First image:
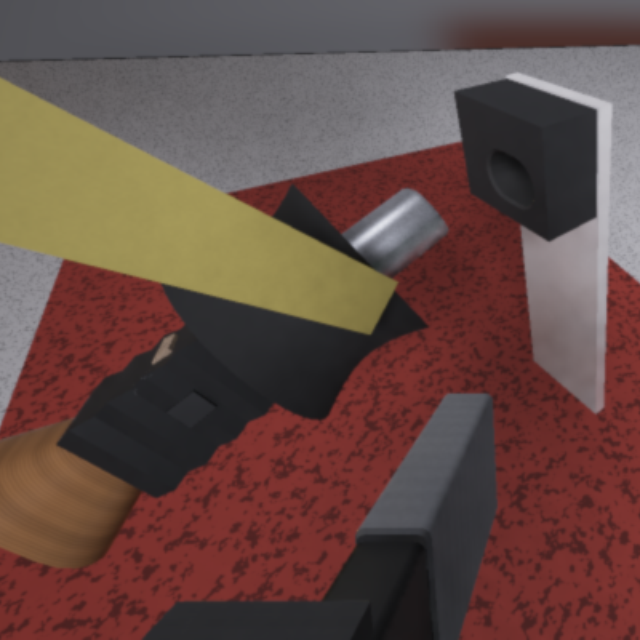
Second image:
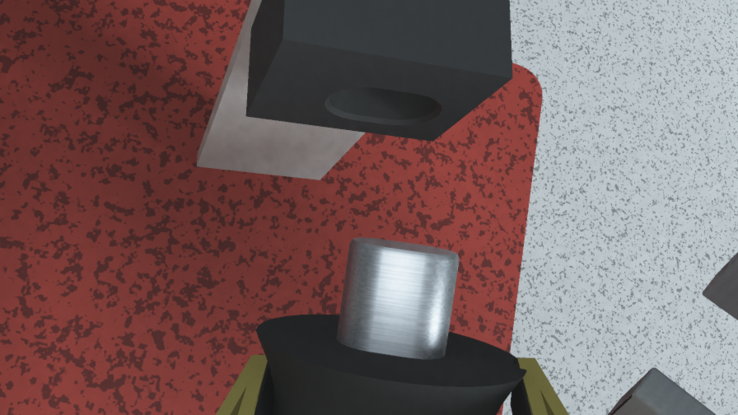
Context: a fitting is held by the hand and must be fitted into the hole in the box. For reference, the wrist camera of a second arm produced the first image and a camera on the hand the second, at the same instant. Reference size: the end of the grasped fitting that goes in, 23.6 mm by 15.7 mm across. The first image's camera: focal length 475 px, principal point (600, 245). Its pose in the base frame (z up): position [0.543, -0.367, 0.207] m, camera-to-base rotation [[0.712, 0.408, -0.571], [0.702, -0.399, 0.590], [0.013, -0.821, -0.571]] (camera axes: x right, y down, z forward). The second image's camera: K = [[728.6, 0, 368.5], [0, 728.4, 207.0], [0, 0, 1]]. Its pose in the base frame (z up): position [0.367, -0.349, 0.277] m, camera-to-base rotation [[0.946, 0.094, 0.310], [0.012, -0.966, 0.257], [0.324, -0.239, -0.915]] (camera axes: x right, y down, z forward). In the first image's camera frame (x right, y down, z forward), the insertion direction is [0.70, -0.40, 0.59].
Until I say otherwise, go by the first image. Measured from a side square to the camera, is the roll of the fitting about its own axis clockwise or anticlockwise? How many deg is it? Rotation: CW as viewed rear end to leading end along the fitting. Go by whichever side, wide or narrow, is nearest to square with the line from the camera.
14.2° clockwise

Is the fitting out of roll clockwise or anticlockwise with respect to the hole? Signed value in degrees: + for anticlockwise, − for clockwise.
20.7

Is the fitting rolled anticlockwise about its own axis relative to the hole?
Yes

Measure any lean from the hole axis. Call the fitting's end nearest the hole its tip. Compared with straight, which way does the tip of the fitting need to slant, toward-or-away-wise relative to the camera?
Away from the camera

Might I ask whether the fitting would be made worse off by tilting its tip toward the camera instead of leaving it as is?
Yes

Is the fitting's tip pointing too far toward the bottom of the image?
No

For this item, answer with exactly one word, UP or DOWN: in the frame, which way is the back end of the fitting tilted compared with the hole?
DOWN

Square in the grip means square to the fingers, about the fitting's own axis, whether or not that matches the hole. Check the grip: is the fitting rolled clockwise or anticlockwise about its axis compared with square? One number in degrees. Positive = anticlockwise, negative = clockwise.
1.3

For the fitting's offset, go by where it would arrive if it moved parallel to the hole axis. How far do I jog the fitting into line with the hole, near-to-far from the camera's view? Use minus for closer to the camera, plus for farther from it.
+5.0 mm

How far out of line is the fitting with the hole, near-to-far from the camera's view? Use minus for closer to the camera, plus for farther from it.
-5.0 mm
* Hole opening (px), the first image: (509, 179)
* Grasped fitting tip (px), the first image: (427, 209)
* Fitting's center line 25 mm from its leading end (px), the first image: (353, 265)
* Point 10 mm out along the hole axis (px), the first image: (484, 189)
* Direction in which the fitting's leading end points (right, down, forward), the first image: [0.68, -0.65, 0.35]
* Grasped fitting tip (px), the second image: (404, 246)
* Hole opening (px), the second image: (383, 107)
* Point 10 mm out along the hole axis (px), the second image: (383, 149)
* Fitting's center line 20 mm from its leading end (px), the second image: (391, 337)
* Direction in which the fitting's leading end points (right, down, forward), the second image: [0.14, -0.99, -0.06]
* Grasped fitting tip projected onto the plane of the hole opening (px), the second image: (404, 105)
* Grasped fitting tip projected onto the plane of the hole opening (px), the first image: (515, 175)
